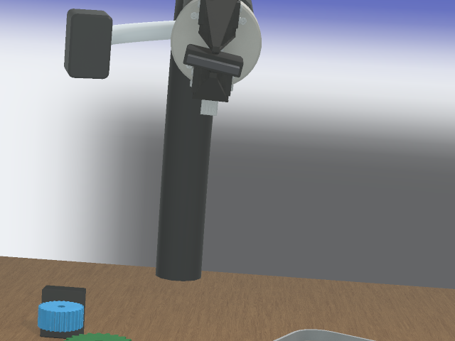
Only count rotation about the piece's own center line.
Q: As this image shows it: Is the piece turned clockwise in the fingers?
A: Yes
